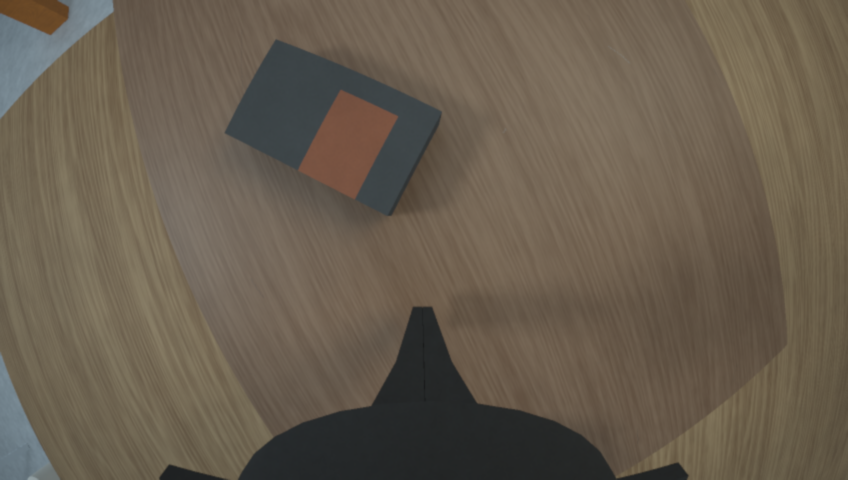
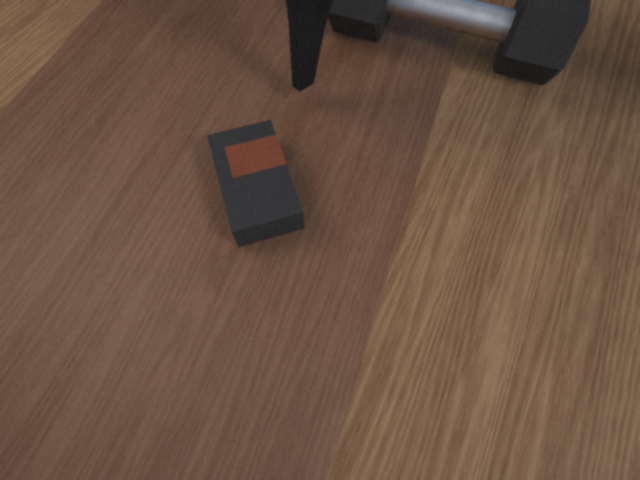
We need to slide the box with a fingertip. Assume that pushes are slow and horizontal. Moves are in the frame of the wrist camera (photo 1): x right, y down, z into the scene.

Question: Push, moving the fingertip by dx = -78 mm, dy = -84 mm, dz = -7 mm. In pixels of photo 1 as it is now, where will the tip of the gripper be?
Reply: (249, 131)

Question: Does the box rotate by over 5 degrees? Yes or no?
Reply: Yes

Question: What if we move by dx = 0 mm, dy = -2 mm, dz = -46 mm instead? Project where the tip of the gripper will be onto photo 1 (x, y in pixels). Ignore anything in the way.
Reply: (421, 347)

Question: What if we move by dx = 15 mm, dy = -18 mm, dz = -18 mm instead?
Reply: (462, 287)

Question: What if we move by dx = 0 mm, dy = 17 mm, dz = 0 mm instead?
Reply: (422, 359)

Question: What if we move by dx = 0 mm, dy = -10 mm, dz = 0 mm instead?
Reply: (422, 300)
